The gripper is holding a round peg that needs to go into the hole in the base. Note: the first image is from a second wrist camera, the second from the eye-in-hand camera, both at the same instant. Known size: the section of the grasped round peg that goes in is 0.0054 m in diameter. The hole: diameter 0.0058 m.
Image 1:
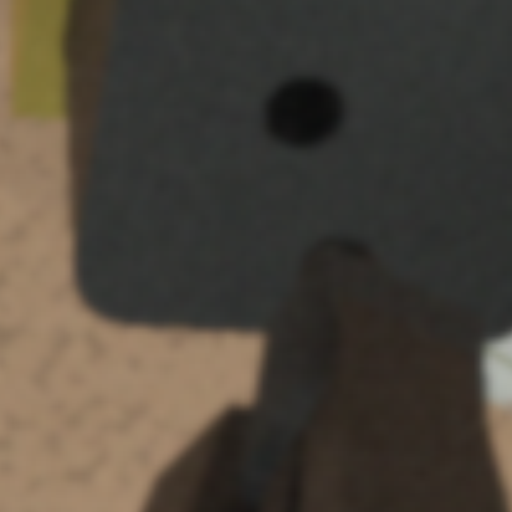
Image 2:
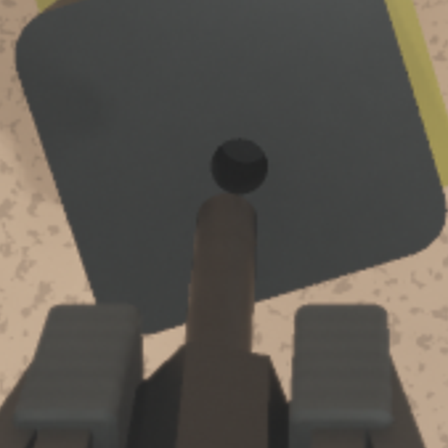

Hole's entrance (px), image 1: (304, 112)
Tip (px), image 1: (342, 276)
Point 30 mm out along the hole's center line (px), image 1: (365, 379)
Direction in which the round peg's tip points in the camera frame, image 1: [0.09, -0.32, 0.94]
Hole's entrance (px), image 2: (239, 166)
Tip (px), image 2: (227, 219)
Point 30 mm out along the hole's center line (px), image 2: (219, 253)
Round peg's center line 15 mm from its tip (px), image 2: (219, 323)
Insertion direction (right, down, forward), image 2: [-0.02, -0.12, 0.99]
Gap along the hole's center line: 19.7 mm
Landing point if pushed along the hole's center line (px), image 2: (239, 166)
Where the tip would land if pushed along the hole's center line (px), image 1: (304, 112)
